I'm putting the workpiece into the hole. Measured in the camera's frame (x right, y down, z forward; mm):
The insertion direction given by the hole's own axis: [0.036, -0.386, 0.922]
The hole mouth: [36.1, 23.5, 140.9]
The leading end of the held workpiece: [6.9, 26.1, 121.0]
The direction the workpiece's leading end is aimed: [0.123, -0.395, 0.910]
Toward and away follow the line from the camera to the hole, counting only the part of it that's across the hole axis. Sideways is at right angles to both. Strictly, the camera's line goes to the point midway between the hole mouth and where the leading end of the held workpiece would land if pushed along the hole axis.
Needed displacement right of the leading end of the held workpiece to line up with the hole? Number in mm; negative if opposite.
26.5
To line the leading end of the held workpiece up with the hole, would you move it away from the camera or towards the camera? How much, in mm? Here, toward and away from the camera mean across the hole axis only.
11.7 mm away
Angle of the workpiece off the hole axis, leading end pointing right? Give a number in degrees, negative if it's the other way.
5
